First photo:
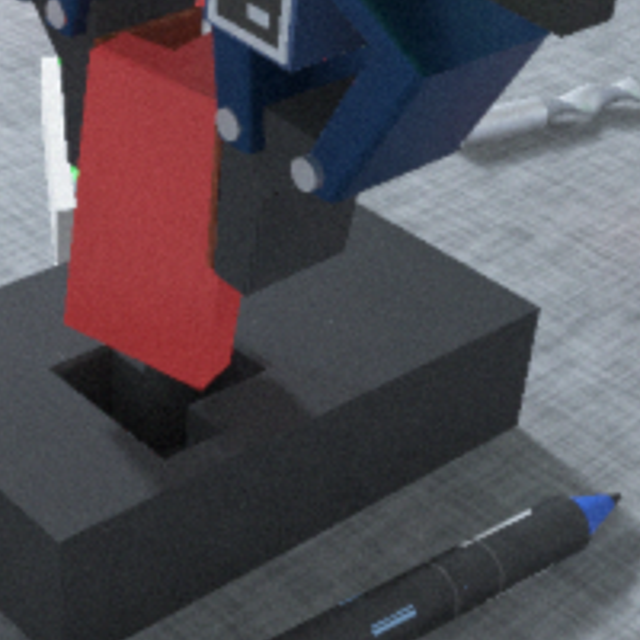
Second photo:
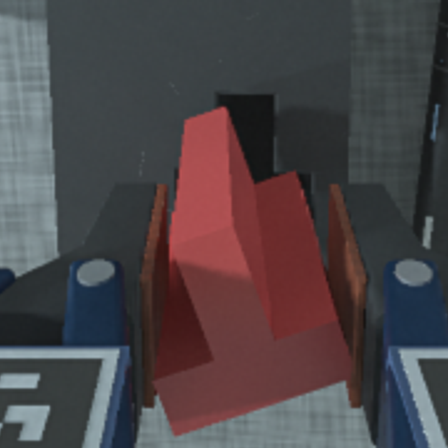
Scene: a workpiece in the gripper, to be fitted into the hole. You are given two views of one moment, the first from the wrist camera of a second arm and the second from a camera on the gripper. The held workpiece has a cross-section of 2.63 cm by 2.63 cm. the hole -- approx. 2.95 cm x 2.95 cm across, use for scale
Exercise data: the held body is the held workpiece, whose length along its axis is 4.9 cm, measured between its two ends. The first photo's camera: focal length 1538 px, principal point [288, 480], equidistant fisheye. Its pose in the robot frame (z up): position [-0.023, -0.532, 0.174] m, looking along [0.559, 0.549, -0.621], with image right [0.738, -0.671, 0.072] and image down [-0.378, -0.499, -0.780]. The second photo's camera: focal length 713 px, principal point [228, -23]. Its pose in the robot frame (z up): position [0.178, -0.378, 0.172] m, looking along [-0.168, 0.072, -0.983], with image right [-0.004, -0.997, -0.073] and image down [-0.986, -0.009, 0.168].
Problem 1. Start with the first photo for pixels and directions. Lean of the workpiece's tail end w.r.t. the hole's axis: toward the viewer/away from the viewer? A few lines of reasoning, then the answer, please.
Tip at [174, 319]
30 mm back along its center line: [197, 163]
If it were straight, that would be at [181, 157]
The difference has a component of 4.6 px toward the viewer
At about 2.9 px/mm, that's 4.6 / 2.9 = 1.6 mm
Its tail end leans asin(1.6 / 30) = 3° that way, so its tip points away from the viewer
Answer: toward

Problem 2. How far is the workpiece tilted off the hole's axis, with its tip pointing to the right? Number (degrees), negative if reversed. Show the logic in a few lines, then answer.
Tip at [174, 319]
30 mm back along its center line: [197, 163]
If it were straight, that would be at [181, 157]
The difference has a component of 16.7 px to the right
At about 6.48 px/mm, that's 16.7 / 6.48 = 2.6 mm
Its tail end leans asin(2.6 / 30) = 5° that way, so its tip points to the left
Answer: -5

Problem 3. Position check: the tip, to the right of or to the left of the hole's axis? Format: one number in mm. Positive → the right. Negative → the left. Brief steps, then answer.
Tip at [174, 319], hole at [178, 379]
Gap along the axis ≈ 9.3 mm
Pushed straight in, it lands at [173, 365]
Its miss has a component of 5.5 px to the left
Scale that way ≈ 5.96 px/mm
Offset = 5.5 / 5.96 = 0.9 mm
Answer: -0.9

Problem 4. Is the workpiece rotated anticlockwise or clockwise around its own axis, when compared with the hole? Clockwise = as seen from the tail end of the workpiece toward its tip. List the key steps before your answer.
Across its tip, its midline runs from [109, 288] to [242, 351]
Matched to the hole, that would run from [127, 279] to [225, 361]
So it's rolled about 19° anticlockwise
Answer: anticlockwise

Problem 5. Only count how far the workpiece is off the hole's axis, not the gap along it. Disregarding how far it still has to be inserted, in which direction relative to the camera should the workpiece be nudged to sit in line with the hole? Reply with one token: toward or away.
toward

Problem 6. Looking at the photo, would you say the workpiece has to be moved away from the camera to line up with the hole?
No
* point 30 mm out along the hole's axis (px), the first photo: [184, 221]
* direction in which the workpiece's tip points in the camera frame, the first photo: [-0.16, 0.74, 0.65]
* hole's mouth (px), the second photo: [246, 161]
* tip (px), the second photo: [226, 172]
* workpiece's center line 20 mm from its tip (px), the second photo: [229, 219]
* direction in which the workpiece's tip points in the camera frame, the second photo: [-0.02, -0.14, 0.99]
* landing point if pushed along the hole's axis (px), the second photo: [230, 153]
